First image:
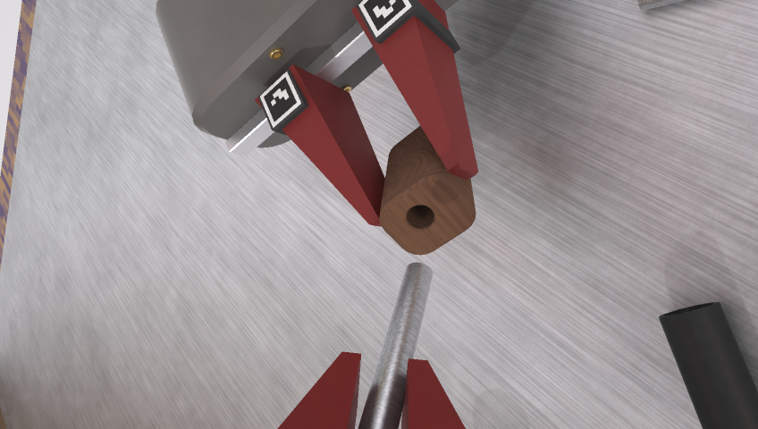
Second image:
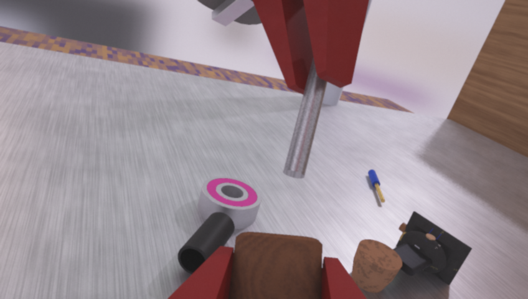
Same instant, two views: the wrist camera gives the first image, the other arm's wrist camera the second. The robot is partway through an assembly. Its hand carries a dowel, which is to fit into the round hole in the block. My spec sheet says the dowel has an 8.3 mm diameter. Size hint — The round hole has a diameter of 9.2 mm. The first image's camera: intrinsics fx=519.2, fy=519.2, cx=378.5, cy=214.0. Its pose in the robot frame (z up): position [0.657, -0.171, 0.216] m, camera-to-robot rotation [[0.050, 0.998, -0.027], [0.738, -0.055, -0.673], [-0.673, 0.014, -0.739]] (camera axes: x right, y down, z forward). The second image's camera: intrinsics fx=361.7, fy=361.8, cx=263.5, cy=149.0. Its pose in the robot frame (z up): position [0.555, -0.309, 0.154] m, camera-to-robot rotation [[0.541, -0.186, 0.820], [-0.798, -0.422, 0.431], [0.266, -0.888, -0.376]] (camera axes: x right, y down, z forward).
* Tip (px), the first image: x=418, y=273
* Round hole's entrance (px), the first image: x=420, y=218
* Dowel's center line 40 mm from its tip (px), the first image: x=387, y=391
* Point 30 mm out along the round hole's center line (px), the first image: x=419, y=275
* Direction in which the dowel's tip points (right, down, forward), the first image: [0.24, -0.58, 0.78]
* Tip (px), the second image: x=293, y=174
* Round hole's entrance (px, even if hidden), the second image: x=283, y=239
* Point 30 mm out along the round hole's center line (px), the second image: x=288, y=157
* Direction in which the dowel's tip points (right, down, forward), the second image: [-0.26, 0.90, -0.34]
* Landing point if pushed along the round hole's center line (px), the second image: x=289, y=241
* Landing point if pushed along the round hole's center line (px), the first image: x=419, y=227

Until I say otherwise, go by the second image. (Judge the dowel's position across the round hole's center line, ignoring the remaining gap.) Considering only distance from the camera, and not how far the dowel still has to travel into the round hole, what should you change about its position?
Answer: Move it closer to the camera

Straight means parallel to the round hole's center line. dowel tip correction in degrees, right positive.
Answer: 10

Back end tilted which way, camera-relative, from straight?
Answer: Toward the camera.

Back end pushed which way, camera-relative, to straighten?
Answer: Away from the camera.
